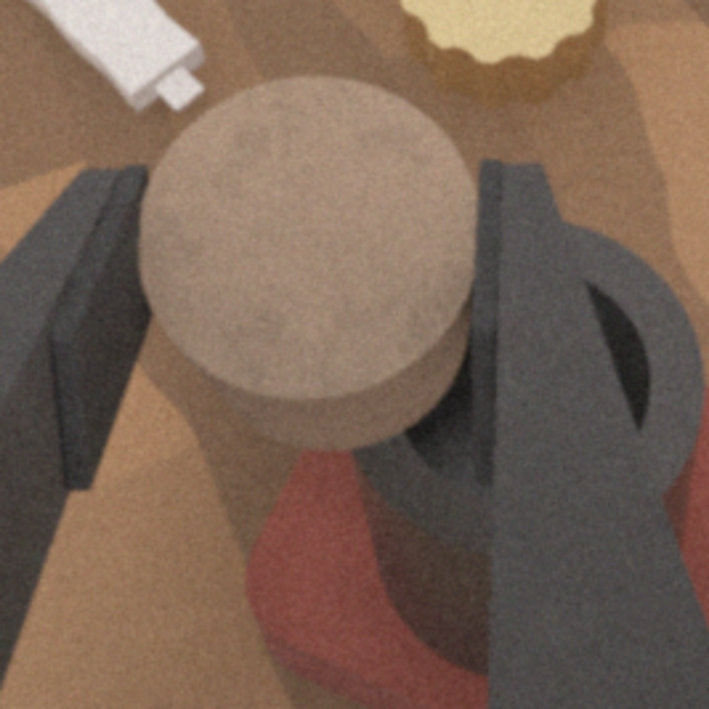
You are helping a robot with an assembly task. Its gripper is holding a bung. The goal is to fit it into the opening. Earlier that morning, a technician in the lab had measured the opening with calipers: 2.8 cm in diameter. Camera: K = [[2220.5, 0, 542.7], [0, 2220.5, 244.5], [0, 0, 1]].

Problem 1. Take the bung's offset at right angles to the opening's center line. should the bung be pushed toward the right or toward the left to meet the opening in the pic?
toward the right

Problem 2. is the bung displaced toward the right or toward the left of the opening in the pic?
toward the left

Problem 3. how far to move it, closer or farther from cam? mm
farther, 3 mm

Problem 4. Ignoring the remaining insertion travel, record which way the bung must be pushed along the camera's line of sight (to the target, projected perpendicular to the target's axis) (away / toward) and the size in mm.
Away, 3 mm

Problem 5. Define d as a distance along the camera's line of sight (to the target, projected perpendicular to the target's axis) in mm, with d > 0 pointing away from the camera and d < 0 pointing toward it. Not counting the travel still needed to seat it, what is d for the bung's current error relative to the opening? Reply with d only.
-3

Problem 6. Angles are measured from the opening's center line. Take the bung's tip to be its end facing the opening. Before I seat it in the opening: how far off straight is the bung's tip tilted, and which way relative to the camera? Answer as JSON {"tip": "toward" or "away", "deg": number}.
{"tip": "away", "deg": 6}

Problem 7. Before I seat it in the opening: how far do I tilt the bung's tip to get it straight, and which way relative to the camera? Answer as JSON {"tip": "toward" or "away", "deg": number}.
{"tip": "toward", "deg": 6}
